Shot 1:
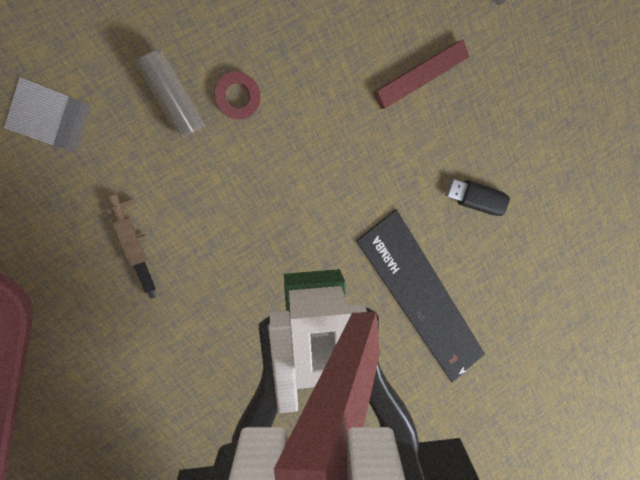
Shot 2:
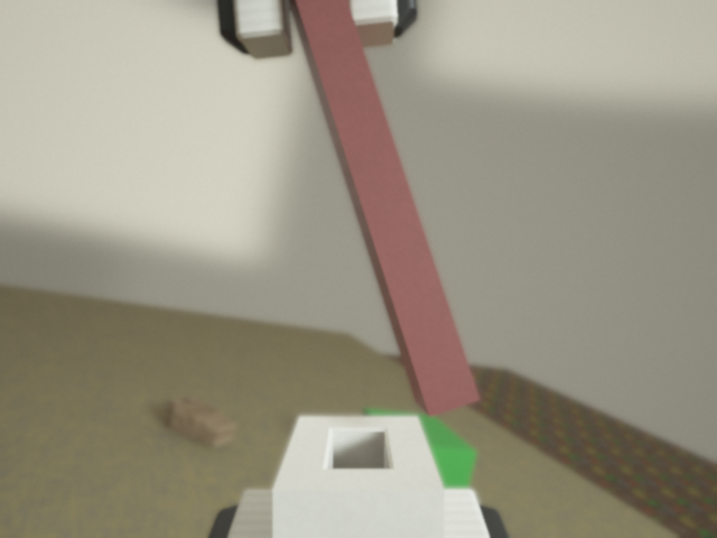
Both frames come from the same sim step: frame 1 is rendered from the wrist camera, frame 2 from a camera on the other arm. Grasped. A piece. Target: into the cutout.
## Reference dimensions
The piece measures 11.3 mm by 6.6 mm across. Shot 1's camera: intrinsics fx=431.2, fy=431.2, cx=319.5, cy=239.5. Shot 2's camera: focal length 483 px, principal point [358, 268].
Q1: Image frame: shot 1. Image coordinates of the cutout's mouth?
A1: [323, 352]

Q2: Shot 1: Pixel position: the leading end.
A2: [365, 332]

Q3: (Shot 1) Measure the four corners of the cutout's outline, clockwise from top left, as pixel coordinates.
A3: [310, 334], [334, 331], [336, 369], [312, 371]

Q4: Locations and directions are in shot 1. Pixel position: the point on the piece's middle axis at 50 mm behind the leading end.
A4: [329, 439]

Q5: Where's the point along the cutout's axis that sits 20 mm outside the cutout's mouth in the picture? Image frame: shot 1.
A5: [332, 394]

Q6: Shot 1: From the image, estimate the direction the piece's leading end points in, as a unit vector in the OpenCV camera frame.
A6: [0.22, -0.13, 0.97]

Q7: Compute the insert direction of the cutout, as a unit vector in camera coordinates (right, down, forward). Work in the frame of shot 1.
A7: [-0.09, -0.24, 0.97]

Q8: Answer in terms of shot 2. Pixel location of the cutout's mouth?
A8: [358, 446]

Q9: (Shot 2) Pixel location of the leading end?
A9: [445, 401]

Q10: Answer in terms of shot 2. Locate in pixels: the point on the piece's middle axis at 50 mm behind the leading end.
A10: [334, 60]

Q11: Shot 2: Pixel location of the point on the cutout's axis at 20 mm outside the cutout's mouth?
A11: [358, 279]

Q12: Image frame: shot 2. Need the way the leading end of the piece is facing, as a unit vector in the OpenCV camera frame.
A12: [0.30, 0.95, -0.10]

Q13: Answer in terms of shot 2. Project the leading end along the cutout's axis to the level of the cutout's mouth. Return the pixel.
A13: [445, 426]

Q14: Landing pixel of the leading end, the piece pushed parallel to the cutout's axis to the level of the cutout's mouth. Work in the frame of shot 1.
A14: [363, 326]

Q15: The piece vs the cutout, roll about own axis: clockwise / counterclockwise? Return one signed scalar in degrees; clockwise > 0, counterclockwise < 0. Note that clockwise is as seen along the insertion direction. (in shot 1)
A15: -3

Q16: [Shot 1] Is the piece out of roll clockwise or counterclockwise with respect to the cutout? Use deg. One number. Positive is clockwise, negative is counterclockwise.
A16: -3

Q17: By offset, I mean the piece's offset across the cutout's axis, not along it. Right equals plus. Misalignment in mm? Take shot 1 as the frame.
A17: 12.7 mm

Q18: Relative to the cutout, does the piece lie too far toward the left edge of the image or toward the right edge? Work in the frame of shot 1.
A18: It lies too far toward the right edge.

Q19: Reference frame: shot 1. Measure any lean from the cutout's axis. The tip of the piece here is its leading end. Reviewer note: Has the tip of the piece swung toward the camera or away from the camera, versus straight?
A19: The tip has swung 11° away from the camera.

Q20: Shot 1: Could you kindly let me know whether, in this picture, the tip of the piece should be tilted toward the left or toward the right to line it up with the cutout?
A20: The tip should be tilted toward the left.

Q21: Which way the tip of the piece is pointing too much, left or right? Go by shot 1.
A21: It points too much to the right.

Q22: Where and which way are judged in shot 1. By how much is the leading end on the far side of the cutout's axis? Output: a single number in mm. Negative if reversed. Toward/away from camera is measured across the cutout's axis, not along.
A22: -3.7

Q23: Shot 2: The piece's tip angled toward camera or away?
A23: toward
